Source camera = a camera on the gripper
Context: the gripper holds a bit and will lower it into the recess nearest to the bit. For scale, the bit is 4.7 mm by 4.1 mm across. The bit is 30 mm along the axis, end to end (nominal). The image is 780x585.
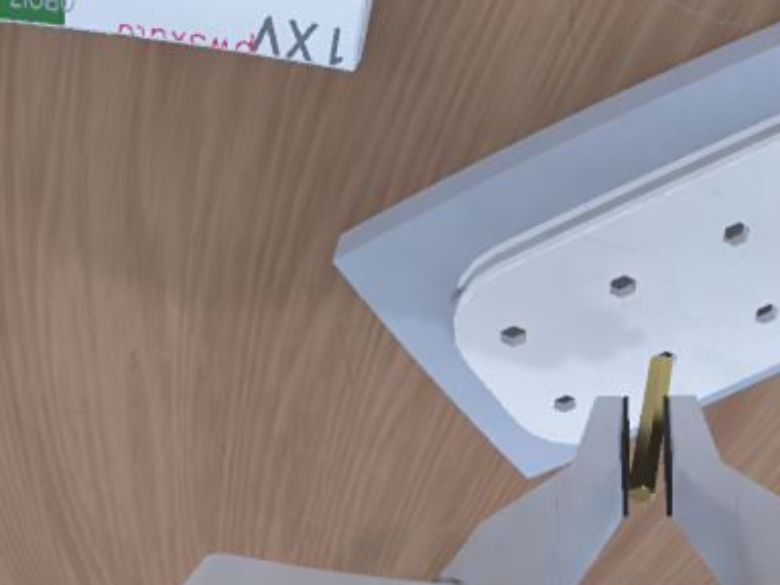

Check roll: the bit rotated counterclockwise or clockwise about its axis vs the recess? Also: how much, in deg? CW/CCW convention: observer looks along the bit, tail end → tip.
Unclear from this view: somewhere between 4 degrees clockwise and 25 degrees counterclockwise. A closer look or another angle would help.
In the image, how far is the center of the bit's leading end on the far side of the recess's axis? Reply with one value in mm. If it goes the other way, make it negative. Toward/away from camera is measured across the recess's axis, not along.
-7.3
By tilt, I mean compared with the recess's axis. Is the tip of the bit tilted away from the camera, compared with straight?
Yes
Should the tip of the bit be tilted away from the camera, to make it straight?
No
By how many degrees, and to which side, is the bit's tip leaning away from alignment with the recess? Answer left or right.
18 degrees, right
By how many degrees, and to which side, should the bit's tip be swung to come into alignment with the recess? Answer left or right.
18 degrees, left
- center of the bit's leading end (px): (661, 362)
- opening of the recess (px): (664, 360)
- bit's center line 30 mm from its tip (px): (640, 495)
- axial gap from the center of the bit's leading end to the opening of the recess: 7.4 mm
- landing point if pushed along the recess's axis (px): (652, 336)
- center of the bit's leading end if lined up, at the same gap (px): (673, 386)
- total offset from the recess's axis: 7.4 mm
